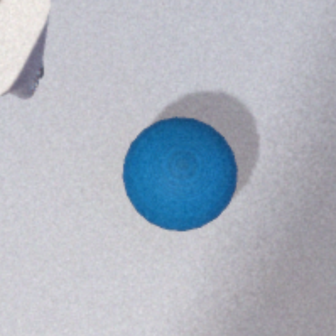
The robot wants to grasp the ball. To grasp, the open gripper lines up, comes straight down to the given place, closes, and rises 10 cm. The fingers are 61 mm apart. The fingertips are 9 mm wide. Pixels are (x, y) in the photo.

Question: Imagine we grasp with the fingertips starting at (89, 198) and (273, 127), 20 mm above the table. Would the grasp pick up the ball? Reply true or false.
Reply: true
